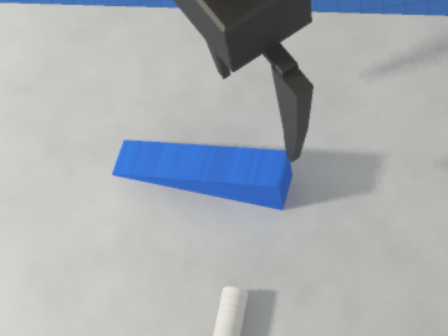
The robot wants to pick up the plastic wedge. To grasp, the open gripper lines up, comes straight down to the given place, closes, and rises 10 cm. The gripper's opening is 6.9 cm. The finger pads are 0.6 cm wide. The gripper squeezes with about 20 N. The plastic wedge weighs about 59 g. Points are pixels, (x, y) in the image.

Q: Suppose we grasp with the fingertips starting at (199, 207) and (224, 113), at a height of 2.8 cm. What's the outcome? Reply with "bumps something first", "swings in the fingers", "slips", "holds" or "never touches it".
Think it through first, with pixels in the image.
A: Way in: clear.
Between the pads: nothing. They close 0.2 cm short of it.
Answer: never touches it
